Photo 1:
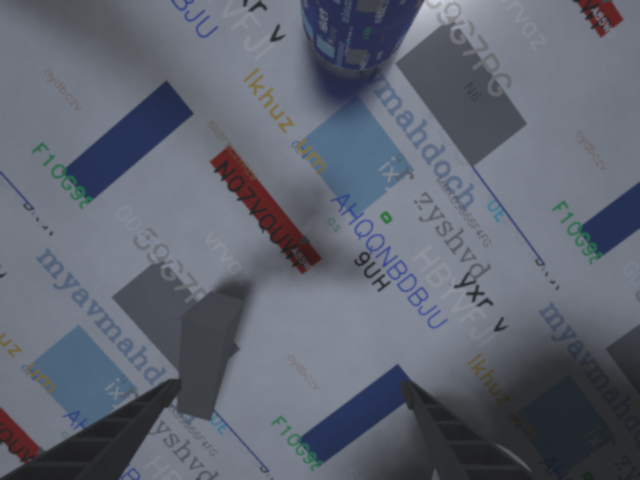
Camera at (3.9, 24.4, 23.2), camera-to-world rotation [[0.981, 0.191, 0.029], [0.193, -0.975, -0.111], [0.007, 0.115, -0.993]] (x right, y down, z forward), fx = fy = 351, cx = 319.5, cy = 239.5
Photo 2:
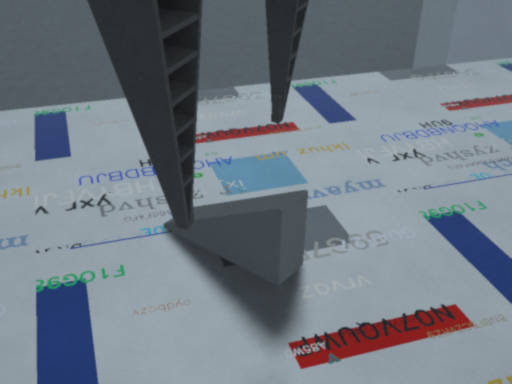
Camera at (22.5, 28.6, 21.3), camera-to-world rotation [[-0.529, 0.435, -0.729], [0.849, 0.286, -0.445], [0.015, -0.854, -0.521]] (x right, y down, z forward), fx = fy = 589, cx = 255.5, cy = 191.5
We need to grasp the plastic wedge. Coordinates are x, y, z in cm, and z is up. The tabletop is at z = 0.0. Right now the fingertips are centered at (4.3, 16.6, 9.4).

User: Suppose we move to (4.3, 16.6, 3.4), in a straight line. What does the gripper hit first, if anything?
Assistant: The plastic wedge

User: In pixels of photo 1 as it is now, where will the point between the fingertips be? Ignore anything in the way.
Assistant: (298, 331)

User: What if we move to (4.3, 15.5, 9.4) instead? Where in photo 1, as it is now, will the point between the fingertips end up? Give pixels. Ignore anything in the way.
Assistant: (286, 409)

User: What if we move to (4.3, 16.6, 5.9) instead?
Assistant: (296, 349)
